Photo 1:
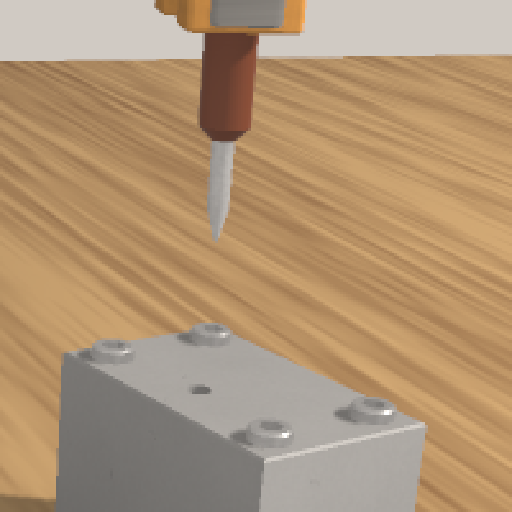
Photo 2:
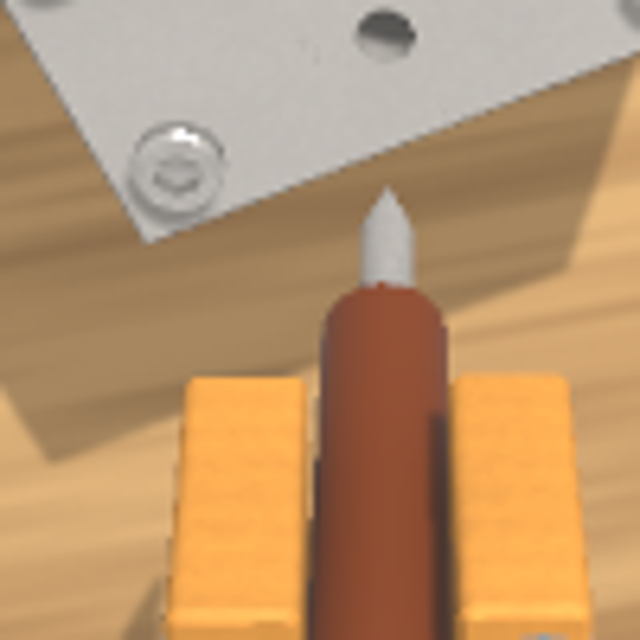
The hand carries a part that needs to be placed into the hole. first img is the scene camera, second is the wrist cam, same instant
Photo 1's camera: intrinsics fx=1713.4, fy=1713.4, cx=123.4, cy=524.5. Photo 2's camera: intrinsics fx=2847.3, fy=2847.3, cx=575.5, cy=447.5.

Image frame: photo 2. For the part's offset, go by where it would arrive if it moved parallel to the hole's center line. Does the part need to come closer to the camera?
No.
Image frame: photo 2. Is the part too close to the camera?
Yes.
